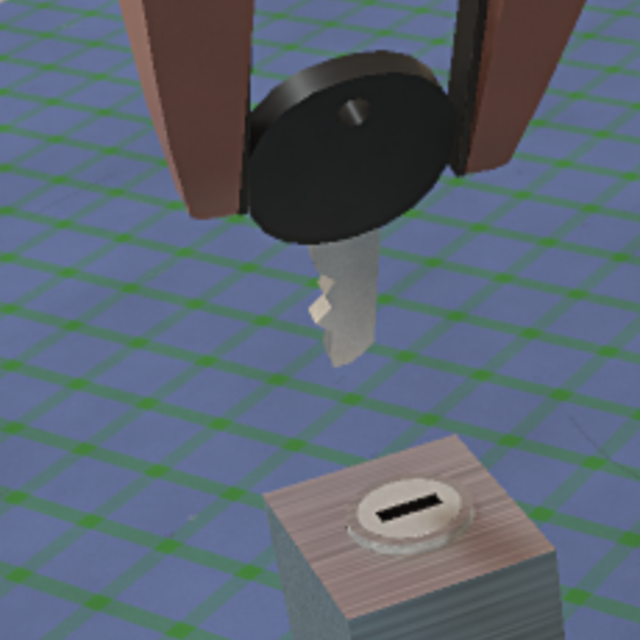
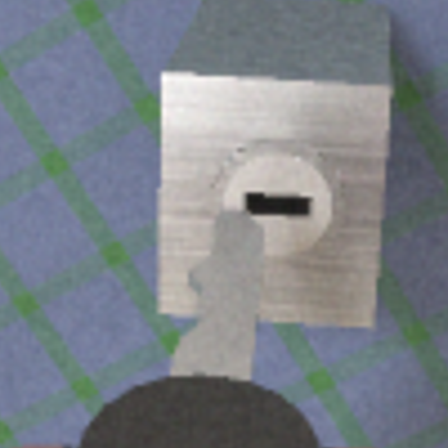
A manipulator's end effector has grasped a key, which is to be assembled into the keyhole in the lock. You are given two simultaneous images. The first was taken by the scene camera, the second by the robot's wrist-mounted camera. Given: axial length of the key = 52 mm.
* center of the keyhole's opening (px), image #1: [409, 508]
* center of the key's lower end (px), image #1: [339, 358]
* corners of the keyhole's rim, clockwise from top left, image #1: [374, 512], [435, 493], [443, 503], [382, 523]
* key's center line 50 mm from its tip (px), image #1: [348, 79]
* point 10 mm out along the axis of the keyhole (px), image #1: [399, 447]
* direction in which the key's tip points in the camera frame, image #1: [-0.15, 0.45, 0.88]
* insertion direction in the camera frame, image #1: [0.06, 0.76, 0.64]
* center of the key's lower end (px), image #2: [231, 216]
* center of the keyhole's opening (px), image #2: [278, 205]
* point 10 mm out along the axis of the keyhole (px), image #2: [273, 230]
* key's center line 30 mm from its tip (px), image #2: [206, 416]
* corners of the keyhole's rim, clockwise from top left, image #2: [244, 192], [312, 196], [311, 217], [243, 213]
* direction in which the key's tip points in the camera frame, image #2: [0.09, -0.78, 0.62]
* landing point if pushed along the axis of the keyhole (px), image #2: [246, 160]
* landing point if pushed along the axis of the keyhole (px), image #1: [363, 496]
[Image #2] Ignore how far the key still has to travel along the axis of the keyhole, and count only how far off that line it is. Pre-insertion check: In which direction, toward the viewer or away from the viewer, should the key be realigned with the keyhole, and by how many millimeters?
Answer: Away from the viewer, 5.3 mm
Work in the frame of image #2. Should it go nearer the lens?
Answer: No
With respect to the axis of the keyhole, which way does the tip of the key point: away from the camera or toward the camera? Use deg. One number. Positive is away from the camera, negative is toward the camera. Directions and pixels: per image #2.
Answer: -25.3
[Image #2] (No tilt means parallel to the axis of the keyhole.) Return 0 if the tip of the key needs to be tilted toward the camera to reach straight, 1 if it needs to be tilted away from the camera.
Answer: 1
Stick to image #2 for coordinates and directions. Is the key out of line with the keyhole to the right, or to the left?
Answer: left
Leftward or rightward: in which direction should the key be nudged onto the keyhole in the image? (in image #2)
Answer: Rightward
